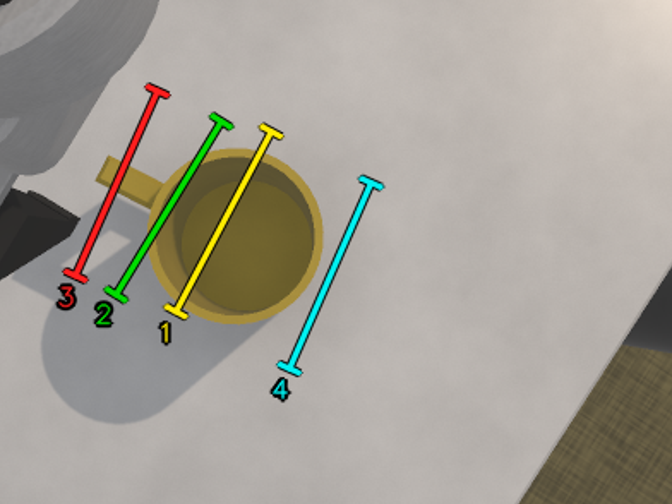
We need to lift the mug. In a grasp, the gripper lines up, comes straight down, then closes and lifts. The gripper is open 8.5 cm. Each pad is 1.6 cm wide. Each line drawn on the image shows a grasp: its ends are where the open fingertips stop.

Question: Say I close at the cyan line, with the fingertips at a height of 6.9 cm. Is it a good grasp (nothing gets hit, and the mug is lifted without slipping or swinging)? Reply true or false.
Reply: false
